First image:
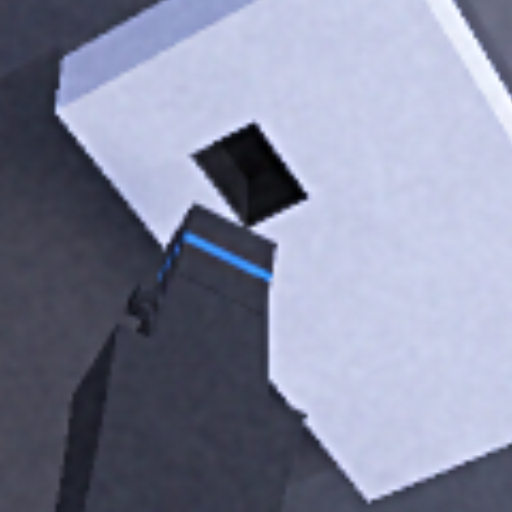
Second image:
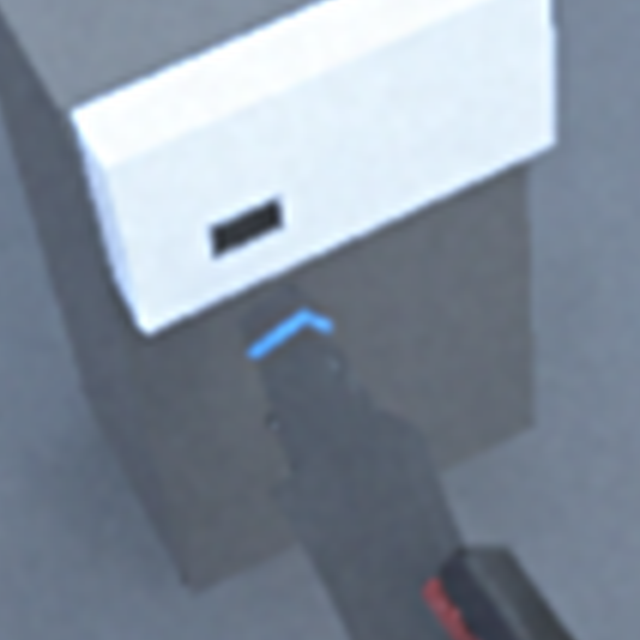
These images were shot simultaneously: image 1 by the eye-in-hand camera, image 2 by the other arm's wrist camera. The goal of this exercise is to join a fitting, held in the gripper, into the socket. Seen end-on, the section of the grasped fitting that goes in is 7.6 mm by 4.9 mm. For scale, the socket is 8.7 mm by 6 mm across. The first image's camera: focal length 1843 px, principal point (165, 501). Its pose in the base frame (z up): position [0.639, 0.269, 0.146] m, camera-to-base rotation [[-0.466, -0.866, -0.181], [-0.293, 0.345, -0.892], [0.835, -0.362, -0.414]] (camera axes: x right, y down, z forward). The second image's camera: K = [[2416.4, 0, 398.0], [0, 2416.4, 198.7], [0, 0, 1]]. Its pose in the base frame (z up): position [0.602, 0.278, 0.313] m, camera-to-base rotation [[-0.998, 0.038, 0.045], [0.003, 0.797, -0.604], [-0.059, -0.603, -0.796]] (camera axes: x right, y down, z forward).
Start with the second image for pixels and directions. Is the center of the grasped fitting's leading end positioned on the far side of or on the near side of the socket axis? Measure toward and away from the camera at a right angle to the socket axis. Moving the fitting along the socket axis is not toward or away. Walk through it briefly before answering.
The second image: tip at (273, 305), socket at (246, 227)
The first image: tip at (221, 242), socket at (250, 176)
Let g be the gap along the axis, d the offset away from the second image's camera, and s the offset to the right in the second image
s ≈ -2.0 mm
In the second image it looks 8.9 mm out along the axis: 0.82 g + 0.58 d = 8.9
In the first image it looks -2.2 mm across the axis (right is positive): -0.71 d + 0.7 s = -2.2
Solving: g = 10.1 mm, d = 1.1 mm
Answer: far side

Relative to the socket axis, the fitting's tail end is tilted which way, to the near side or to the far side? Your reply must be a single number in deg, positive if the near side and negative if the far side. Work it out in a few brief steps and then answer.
If it were straight, the fitting would be seen about 57° from end-on
It's seen about 59° from end-on
Its tail end leans 59 - 57 = 2° to the far side, so its tip points to the near side
Answer: -2

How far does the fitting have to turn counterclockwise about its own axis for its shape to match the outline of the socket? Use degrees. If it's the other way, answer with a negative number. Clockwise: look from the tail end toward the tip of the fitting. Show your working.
Across its tip, its midline runs from (247, 325) to (300, 286)
Matched to the socket, that would run from (241, 318) to (305, 293)
So it's rolled about 30° counterclockwise
Answer: -30
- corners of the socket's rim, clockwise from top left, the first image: (193, 155), (253, 123), (306, 197), (247, 226)
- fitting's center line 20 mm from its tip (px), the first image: (189, 399)
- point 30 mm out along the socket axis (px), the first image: (247, 416)
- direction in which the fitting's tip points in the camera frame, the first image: [0.14, -0.67, 0.73]
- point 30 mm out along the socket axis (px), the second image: (370, 426)
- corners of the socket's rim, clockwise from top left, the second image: (208, 227), (278, 195), (283, 227), (214, 259)
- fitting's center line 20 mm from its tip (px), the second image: (342, 453)
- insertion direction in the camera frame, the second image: [-0.47, -0.69, 0.55]
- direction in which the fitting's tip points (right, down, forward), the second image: [-0.39, -0.75, 0.53]
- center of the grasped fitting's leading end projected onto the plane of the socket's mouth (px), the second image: (234, 242)
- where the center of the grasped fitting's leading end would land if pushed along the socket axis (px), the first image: (224, 170)

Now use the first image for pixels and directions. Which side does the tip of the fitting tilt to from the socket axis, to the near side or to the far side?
far side
